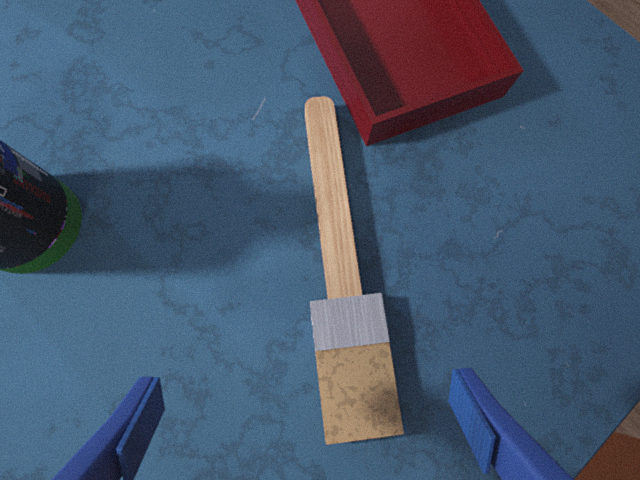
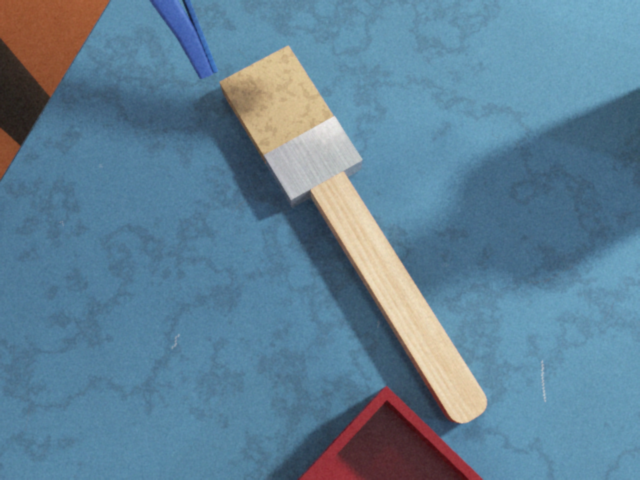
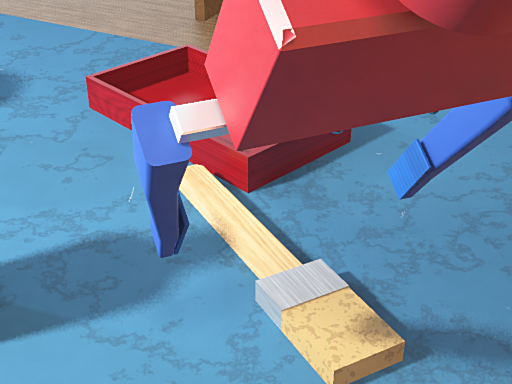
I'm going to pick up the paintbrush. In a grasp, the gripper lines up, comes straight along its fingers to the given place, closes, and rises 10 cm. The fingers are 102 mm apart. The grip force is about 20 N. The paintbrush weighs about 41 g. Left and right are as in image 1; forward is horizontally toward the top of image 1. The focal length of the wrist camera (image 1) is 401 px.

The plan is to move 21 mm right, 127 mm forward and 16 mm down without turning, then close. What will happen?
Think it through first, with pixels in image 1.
Open fingertips: [247, 104] and [458, 103]
Their height above the table: 62 mm
Way in: clear.
Between the pads: nothing. They close 57 mm short of it.
Answer: The fingers miss it, and close on air.
